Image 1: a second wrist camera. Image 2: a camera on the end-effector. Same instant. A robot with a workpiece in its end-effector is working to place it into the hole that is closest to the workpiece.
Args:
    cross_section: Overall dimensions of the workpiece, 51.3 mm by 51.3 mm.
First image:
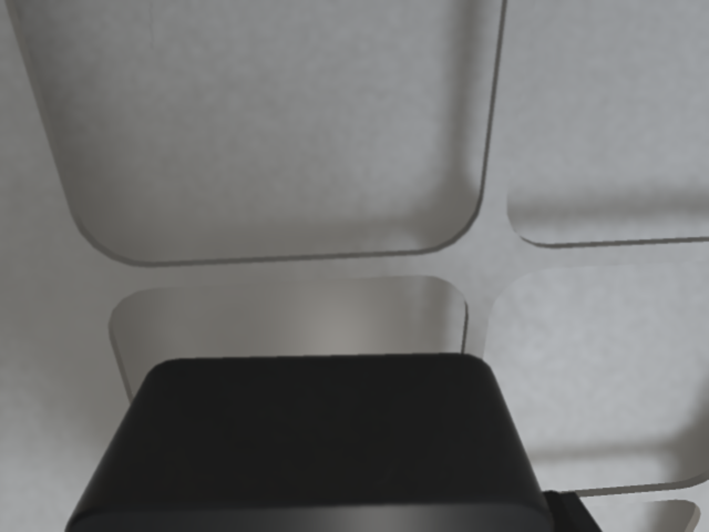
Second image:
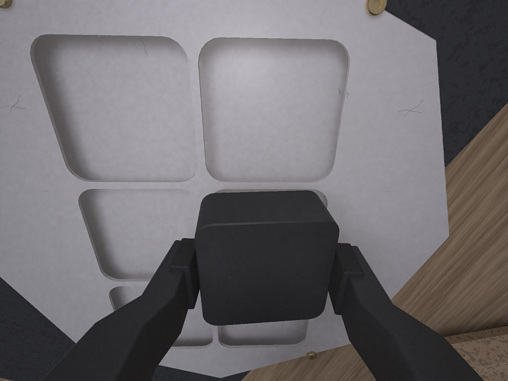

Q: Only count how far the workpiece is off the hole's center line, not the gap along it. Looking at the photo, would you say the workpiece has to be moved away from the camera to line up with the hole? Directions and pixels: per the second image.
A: Yes
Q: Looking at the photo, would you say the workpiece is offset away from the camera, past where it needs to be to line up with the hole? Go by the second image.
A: No
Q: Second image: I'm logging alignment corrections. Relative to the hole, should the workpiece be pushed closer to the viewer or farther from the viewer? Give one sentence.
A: It should be pushed farther from the viewer.
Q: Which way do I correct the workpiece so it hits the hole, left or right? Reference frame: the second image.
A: right
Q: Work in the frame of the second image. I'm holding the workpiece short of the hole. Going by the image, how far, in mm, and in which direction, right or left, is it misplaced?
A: 3.3 mm, left
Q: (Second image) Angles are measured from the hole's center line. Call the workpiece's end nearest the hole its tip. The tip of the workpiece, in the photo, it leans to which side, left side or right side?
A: left
